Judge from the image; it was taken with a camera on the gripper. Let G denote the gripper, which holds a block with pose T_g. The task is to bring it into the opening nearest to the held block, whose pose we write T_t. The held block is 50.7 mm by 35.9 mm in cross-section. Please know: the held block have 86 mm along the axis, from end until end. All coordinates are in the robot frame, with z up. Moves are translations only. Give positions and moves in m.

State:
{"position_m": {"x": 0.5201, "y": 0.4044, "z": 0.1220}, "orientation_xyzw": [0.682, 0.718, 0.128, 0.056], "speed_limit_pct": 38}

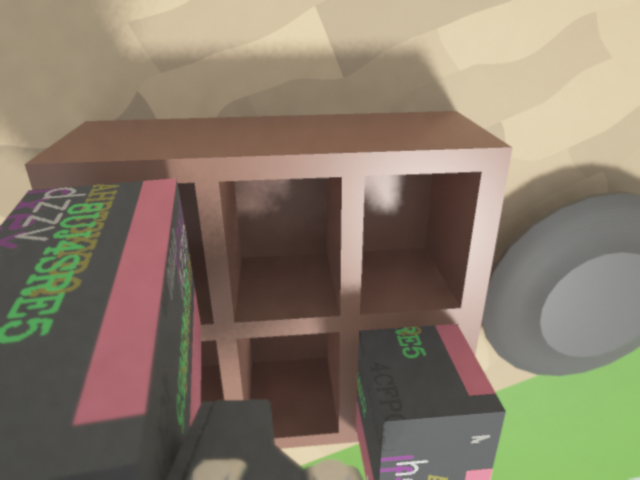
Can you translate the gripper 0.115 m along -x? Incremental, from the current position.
{"x": -0.1150, "y": 0.0000, "z": 0.0000}

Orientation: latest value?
[0.682, 0.718, 0.128, 0.056]
